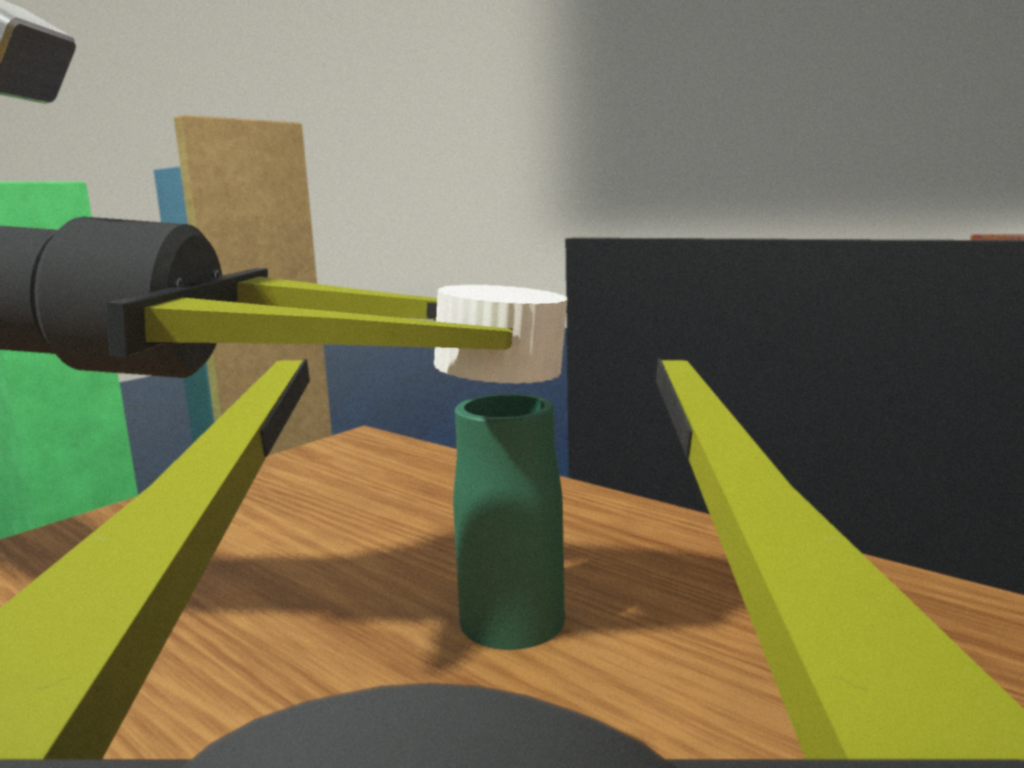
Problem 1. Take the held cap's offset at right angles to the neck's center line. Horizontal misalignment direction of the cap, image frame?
left
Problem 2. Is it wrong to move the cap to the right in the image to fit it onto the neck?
No
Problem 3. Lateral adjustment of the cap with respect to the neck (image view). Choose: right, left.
Right
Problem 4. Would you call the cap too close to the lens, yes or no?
Yes
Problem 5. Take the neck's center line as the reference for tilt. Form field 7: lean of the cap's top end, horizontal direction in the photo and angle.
Right, 6°
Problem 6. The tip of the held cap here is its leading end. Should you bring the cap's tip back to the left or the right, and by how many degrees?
The right, 6°
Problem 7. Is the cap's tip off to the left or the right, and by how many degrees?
The left, 6°
